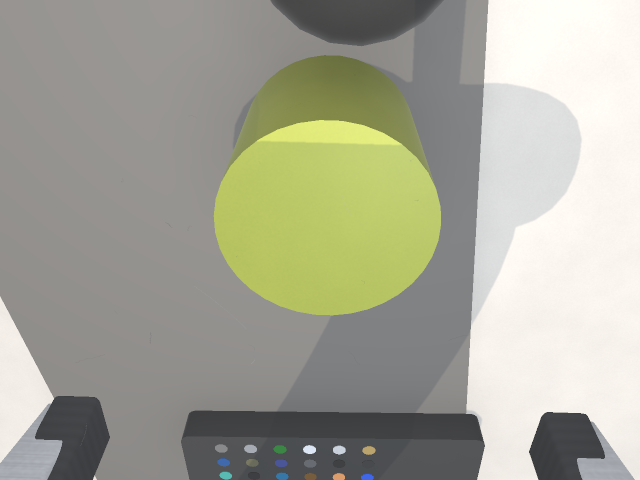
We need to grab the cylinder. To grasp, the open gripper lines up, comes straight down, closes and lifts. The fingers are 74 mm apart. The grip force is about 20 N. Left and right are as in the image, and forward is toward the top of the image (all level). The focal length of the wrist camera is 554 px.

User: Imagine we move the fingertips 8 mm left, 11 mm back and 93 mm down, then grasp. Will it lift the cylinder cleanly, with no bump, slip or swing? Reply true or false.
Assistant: false
